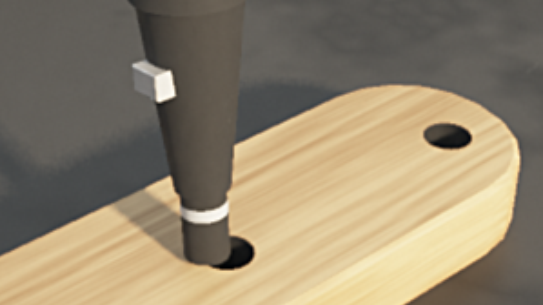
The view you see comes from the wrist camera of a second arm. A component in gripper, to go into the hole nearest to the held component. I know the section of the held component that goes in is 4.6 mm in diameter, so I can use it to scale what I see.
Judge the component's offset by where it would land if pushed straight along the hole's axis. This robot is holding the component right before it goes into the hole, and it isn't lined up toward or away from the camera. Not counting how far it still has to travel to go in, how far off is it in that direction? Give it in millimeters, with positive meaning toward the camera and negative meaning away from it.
+0.7 mm
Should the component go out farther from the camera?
Yes
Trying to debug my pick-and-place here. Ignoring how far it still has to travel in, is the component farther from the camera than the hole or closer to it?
Closer
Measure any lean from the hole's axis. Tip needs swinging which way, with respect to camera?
Away from the camera.
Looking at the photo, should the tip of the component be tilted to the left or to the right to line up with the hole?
To the left.
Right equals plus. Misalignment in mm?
-2.0 mm
